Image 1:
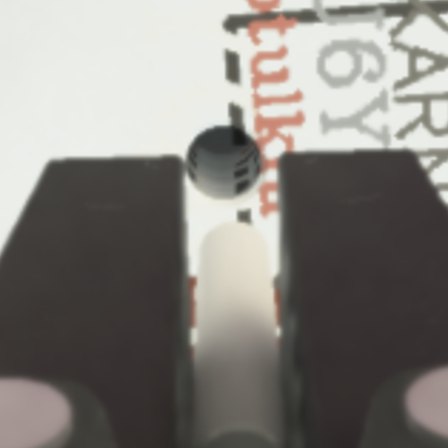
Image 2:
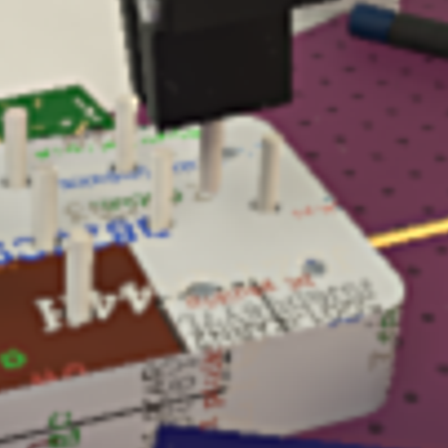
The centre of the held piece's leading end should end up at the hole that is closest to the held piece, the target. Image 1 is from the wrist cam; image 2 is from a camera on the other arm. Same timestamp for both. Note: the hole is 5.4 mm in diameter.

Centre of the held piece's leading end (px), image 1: (233, 255)
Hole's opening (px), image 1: (223, 164)
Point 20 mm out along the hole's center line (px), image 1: (224, 248)
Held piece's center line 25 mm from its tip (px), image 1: (238, 428)
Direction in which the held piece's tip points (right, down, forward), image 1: [-0.02, -0.27, 0.96]
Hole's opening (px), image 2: (200, 288)
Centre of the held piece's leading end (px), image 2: (208, 188)
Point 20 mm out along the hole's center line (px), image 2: (207, 193)
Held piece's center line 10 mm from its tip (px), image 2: (211, 138)
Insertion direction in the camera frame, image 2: [-0.10, 0.89, 0.45]
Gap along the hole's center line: 21 mm
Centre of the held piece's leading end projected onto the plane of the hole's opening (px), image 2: (201, 289)
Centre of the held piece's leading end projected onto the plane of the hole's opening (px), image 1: (231, 164)
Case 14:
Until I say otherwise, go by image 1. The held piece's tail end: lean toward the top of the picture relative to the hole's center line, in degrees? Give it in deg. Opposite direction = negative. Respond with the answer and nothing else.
0
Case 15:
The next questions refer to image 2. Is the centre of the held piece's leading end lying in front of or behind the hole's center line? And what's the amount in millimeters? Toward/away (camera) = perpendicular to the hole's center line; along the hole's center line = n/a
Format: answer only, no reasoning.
In front, 1 mm
